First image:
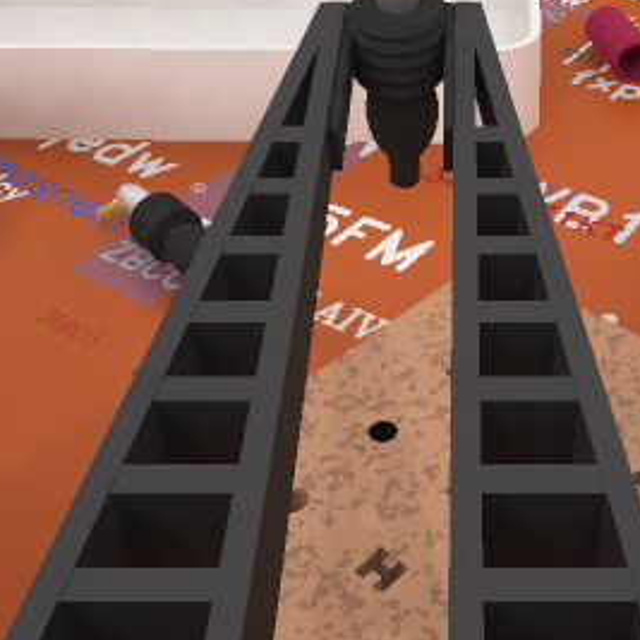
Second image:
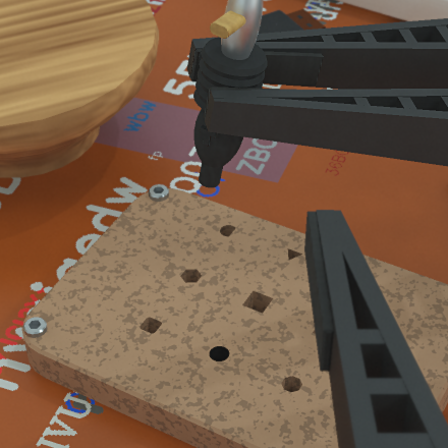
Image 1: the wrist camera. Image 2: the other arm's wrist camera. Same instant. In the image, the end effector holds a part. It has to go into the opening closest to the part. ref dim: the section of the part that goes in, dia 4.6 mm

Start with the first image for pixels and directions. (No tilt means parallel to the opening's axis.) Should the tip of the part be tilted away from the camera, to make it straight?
No

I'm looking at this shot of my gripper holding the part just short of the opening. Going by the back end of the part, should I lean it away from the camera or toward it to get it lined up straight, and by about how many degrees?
Away from the camera, 12°

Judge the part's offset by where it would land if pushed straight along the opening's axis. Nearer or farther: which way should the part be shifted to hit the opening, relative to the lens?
Farther

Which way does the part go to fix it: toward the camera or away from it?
Away from the camera, 0.9 mm.

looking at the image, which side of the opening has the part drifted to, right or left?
right

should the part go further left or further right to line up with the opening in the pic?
further left
